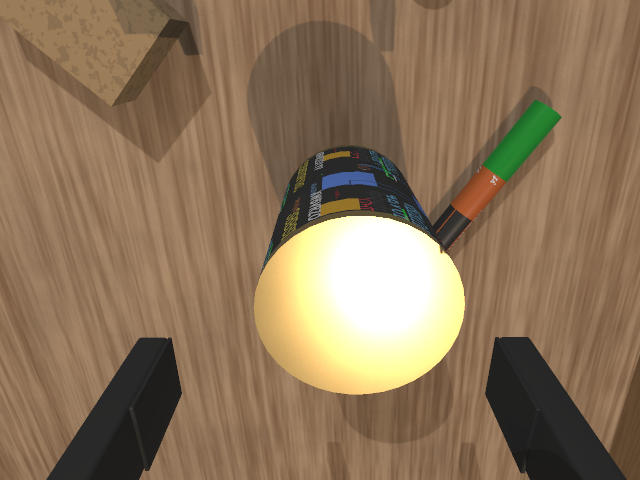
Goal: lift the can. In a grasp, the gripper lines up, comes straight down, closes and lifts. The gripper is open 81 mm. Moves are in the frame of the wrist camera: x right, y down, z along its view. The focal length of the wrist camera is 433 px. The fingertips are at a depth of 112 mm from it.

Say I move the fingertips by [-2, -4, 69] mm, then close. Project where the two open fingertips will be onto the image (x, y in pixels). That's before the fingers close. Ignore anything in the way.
[226, 309] and [420, 308]

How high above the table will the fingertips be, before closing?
86 mm

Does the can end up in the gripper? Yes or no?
No
